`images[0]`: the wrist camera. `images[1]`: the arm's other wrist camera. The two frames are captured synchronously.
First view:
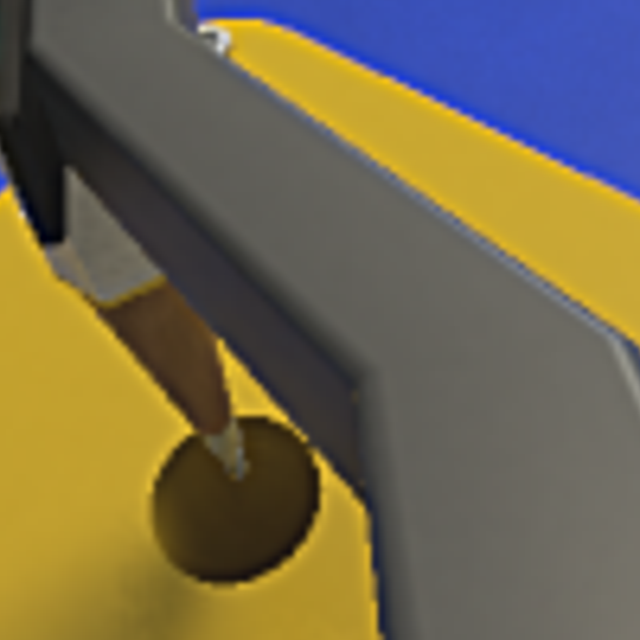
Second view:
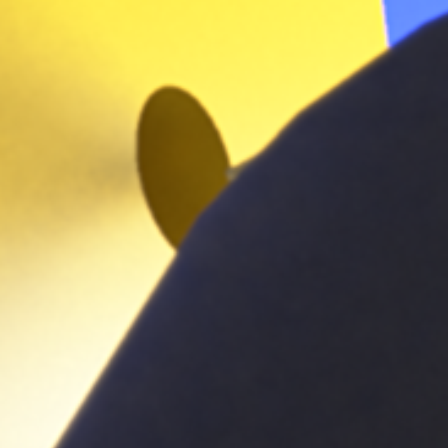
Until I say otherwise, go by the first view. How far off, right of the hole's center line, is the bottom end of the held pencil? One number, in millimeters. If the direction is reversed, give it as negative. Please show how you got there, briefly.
Leading end at x=239, y=470, hole at x=234, y=496
Gap along the axis ≈ 2.4 mm
Pushed straight in, it lands at x=248, y=491
Its miss has a component of 14.9 px right
Scale that way ≈ 15.01 px/mm
Offset = 14.9 / 15.01 = 1.0 mm
Final answer: +1.0

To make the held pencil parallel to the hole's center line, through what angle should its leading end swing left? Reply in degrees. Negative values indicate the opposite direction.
+2

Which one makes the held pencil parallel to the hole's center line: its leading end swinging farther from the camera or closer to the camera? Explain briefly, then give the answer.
If it were straight, the held pencil would be seen about 35° from end-on
It's seen about 41° from end-on
Its tail end leans 41 - 35 = 6° farther from the camera, so its leading end points closer to the camera
Final answer: Farther
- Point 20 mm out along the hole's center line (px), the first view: x=151, y=310
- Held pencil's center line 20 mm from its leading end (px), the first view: x=136, y=264
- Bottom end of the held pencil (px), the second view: x=230, y=175
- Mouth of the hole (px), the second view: x=188, y=174
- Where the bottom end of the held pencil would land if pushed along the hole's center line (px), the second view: x=195, y=185

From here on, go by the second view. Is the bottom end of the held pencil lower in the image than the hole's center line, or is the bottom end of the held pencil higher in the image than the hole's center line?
Lower
